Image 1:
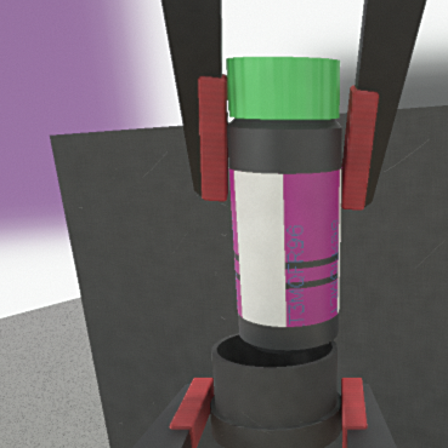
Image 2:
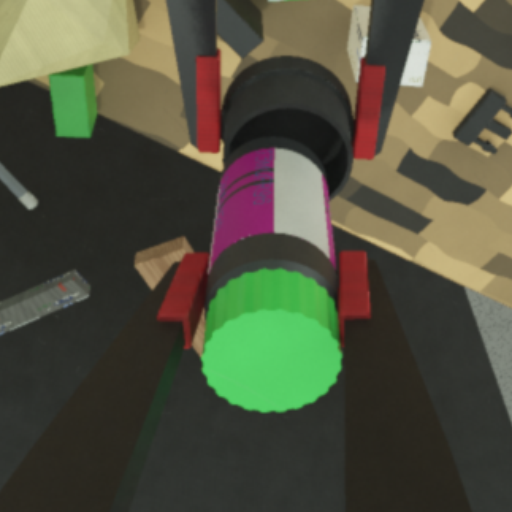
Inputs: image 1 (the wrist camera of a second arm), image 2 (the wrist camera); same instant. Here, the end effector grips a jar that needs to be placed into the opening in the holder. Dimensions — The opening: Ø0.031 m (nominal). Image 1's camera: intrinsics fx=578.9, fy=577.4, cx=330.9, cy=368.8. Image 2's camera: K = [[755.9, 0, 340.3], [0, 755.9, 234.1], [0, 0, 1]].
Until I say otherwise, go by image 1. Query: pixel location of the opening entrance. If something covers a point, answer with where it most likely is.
[275, 346]
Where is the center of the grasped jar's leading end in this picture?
[289, 337]
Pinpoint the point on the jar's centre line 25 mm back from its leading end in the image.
[287, 248]
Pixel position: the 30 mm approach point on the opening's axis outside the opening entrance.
[271, 233]
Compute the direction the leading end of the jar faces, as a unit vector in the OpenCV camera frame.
[-0.01, 0.90, 0.43]
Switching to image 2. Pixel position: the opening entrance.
[288, 161]
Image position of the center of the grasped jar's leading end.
[273, 180]
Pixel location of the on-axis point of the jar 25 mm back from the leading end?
[273, 233]
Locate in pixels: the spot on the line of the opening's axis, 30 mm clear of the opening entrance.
[289, 233]
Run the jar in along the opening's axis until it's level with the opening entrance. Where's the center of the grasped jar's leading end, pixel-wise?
[273, 178]
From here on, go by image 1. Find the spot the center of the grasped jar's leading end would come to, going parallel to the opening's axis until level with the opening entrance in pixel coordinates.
[289, 340]
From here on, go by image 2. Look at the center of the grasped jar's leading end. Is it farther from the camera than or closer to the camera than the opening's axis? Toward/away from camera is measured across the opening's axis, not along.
Farther
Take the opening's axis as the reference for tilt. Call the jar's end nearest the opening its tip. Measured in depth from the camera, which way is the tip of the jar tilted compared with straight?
Away from the camera
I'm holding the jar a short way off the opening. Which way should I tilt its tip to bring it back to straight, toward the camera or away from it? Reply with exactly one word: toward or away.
toward
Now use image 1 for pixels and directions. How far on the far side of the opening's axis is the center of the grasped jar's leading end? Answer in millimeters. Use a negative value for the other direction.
+5
